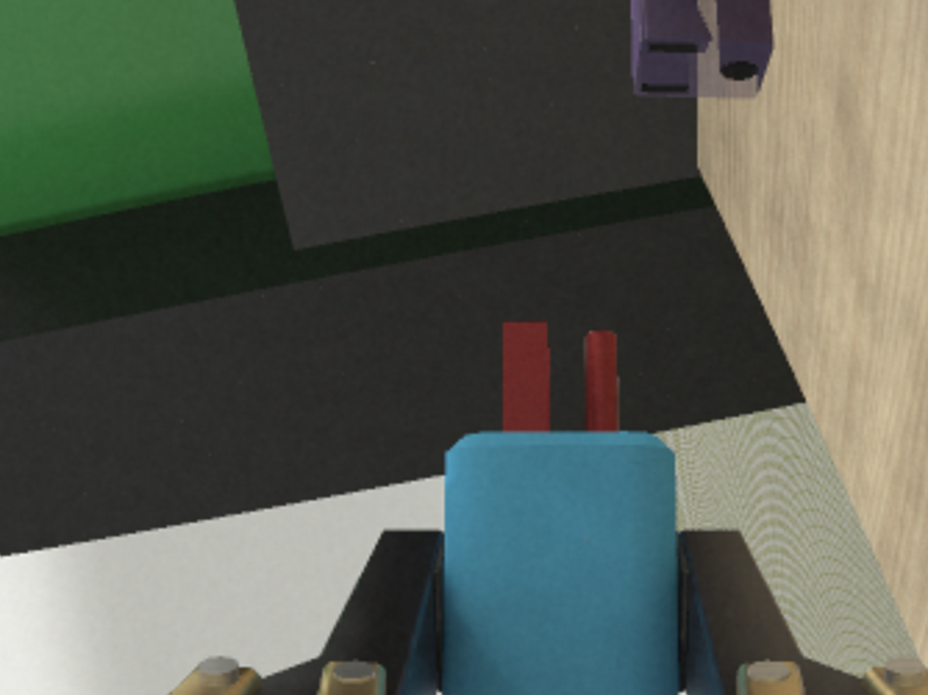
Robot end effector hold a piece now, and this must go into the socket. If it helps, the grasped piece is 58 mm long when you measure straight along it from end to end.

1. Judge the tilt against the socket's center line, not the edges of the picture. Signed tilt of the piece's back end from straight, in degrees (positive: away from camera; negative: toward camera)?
+2°

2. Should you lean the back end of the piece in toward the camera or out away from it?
toward

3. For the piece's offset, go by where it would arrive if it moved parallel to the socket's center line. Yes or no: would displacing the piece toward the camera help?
Yes

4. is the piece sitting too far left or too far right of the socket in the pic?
too far left

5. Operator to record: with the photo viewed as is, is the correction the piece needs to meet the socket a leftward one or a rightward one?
Rightward
